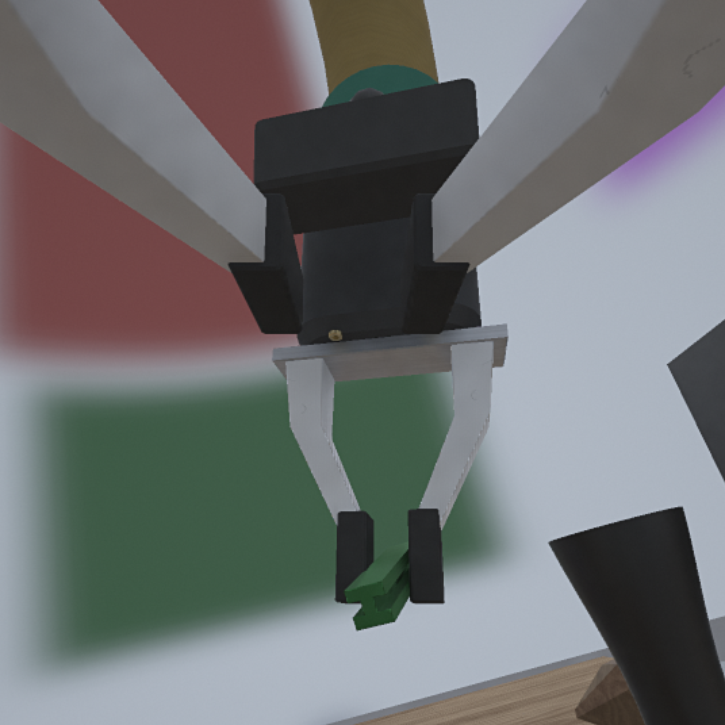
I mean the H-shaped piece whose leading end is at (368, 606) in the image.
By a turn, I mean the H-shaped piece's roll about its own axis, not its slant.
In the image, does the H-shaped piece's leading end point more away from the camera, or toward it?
Toward
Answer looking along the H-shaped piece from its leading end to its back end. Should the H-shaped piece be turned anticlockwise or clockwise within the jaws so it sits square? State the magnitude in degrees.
Clockwise, 15°
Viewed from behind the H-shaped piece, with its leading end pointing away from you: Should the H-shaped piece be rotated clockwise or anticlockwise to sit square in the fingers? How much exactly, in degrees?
Anticlockwise, 15°
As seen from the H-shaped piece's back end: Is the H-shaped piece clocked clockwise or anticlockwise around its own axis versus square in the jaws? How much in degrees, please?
Clockwise, 15°
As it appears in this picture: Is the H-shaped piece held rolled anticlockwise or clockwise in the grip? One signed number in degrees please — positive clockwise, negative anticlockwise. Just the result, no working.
-15
